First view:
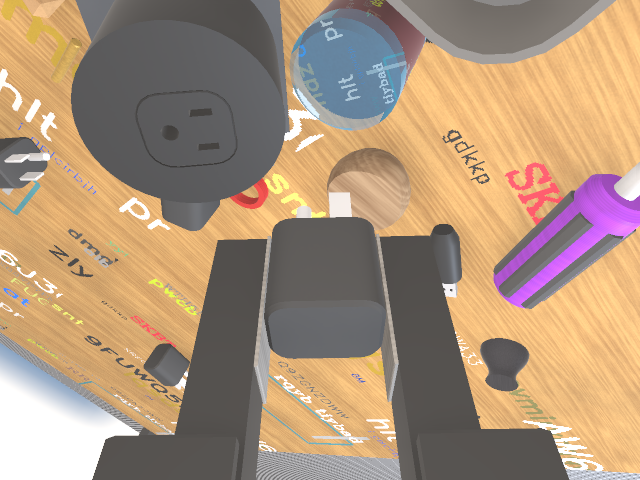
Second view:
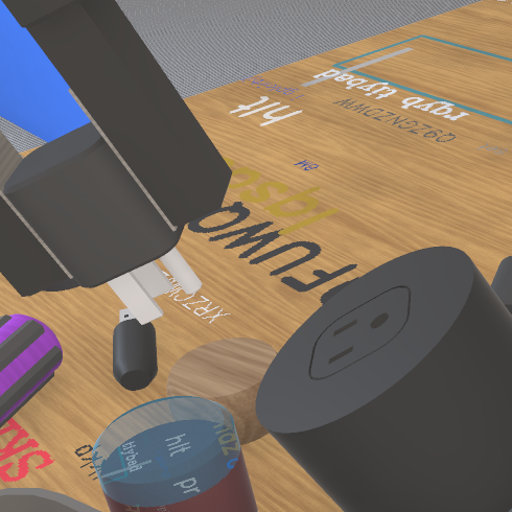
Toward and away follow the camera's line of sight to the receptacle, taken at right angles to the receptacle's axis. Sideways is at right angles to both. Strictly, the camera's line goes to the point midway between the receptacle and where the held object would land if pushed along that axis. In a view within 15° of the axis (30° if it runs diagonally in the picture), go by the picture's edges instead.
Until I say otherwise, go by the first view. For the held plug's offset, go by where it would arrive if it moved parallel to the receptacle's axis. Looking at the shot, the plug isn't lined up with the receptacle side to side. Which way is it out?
Right

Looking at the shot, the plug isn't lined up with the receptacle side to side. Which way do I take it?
Left

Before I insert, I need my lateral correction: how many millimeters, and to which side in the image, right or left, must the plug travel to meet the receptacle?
41.5 mm, left

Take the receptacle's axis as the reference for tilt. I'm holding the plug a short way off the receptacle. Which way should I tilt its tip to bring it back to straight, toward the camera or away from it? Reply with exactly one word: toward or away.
toward

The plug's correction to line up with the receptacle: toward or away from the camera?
Toward

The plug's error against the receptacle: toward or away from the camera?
Away

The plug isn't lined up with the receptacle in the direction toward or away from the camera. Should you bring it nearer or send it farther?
Nearer

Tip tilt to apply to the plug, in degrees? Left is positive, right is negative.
+7°

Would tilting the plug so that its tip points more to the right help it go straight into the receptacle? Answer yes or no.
no
